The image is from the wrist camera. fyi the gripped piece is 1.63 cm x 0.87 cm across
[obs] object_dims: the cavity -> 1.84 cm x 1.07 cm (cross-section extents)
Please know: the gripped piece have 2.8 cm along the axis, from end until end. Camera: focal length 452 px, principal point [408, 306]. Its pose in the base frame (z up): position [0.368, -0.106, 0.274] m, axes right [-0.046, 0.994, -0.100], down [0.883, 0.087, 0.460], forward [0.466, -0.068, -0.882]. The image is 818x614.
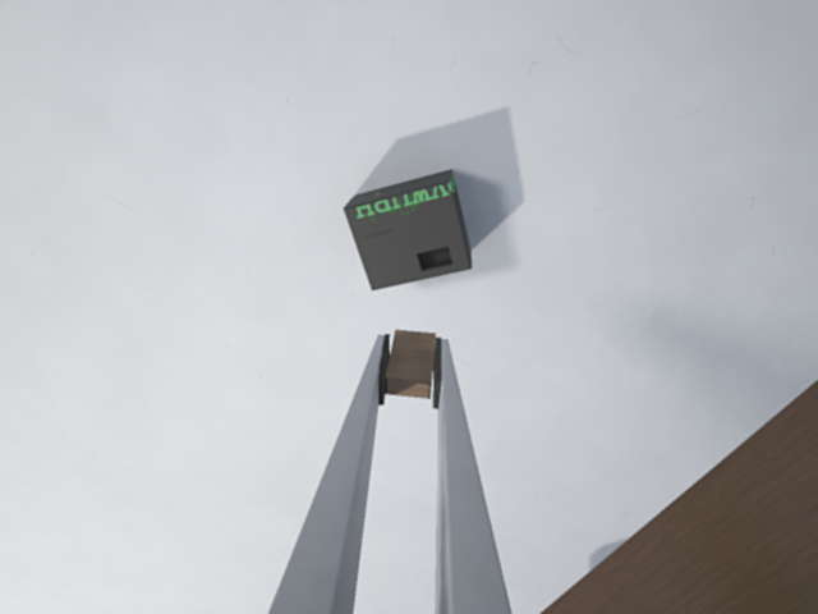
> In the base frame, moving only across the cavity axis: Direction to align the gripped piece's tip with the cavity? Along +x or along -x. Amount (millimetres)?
+x, 0.3 mm

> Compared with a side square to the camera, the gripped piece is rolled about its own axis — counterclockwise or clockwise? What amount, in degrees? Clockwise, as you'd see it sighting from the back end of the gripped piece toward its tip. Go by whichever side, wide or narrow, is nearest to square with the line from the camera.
Counterclockwise, 3.7°

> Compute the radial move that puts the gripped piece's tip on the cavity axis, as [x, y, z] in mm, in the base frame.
[0.3, 3.7, 0.0]

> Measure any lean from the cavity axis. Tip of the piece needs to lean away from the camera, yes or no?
Yes

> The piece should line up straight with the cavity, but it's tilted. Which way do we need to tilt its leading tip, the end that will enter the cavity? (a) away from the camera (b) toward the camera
a

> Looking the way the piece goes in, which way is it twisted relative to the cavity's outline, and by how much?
Clockwise, 18.7°

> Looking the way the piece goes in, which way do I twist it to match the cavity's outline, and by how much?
Counterclockwise, 18.7°

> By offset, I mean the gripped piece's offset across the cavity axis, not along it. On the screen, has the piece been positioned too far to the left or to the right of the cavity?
It has been positioned too far to the left.

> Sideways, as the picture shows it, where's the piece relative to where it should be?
Too far left

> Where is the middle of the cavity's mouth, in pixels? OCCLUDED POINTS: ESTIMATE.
[435, 259]

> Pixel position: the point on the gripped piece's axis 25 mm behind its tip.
[408, 383]

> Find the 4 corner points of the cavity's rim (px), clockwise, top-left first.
[417, 254], [448, 246], [453, 264], [422, 271]

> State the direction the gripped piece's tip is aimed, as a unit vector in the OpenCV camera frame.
[0.10, -0.59, 0.80]

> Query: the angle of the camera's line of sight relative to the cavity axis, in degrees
21.6°

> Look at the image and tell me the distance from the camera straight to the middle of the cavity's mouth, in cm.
26.1 cm

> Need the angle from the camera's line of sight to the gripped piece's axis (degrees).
40.7°

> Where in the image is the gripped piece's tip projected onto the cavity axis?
[424, 339]

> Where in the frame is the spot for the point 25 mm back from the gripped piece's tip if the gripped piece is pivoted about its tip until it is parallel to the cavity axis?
[409, 375]

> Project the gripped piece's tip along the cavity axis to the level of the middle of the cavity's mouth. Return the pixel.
[428, 258]
